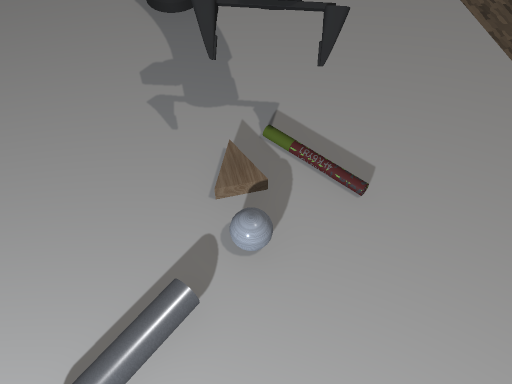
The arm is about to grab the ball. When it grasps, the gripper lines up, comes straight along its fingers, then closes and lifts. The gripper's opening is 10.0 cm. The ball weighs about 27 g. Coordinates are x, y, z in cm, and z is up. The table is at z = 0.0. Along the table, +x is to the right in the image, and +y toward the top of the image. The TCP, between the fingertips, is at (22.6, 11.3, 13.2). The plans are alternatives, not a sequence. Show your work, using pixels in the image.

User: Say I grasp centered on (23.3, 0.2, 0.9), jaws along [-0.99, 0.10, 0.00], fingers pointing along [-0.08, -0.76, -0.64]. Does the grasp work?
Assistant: Open fingertips: (226, 221) and (321, 229)
Their height above the table: 0.9 cm
Way in: clear.
The fingers overlap it by 1.2 cm from their tips.
They only catch its edge, so the first finger pushes it aside.
Answer: No

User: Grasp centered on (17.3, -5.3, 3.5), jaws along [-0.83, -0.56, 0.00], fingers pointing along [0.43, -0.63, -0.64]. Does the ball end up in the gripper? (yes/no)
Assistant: Open fingertips: (164, 289) and (255, 235)
Their height above the table: 3.5 cm
Way in: a finger hits the ball at (249, 218).
Answer: no
